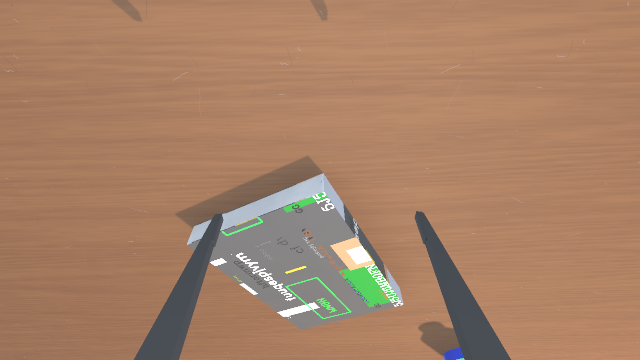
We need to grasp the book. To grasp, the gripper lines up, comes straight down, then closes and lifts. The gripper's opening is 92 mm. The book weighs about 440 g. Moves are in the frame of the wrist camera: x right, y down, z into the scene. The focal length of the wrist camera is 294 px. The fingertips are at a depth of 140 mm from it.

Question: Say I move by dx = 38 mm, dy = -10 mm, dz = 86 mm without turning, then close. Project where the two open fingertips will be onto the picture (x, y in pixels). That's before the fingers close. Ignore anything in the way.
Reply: (309, 189) and (428, 187)

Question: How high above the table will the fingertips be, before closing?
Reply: 10 mm

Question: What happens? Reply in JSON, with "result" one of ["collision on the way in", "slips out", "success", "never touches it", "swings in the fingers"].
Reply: {"result": "collision on the way in"}

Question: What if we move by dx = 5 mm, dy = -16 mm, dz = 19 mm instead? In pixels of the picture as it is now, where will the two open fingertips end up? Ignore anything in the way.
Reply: (242, 182) and (412, 180)

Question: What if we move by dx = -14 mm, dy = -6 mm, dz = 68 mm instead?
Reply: (234, 196) and (364, 194)
